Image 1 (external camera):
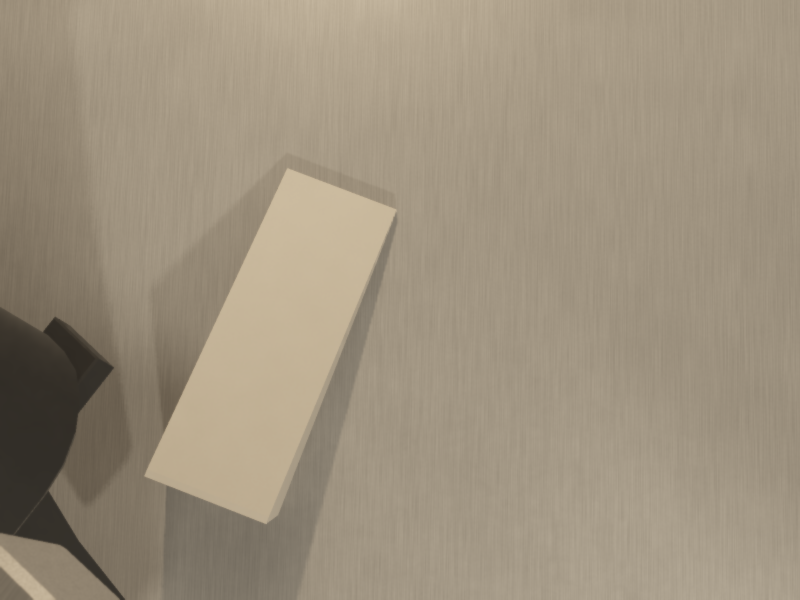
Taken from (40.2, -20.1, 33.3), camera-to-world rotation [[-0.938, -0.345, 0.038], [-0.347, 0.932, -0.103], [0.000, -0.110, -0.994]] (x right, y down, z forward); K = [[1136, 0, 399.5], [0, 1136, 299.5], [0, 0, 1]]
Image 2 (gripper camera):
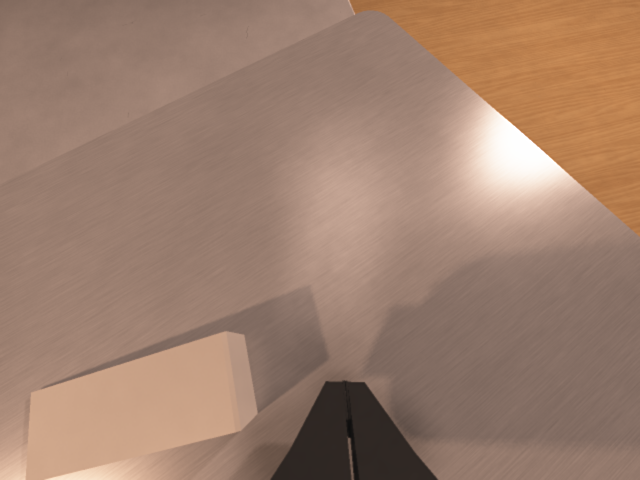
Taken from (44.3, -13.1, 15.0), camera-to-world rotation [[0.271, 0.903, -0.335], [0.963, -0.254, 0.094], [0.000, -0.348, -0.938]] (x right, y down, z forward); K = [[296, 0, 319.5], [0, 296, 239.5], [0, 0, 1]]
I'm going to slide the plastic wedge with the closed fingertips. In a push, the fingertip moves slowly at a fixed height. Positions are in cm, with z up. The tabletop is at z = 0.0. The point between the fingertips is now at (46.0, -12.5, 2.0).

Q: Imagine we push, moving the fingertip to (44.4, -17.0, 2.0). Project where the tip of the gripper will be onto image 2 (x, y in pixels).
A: (226, 380)

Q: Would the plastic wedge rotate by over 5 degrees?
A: No

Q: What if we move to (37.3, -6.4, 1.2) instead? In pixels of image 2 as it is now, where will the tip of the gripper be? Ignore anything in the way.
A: (405, 180)

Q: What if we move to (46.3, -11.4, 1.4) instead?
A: (370, 386)
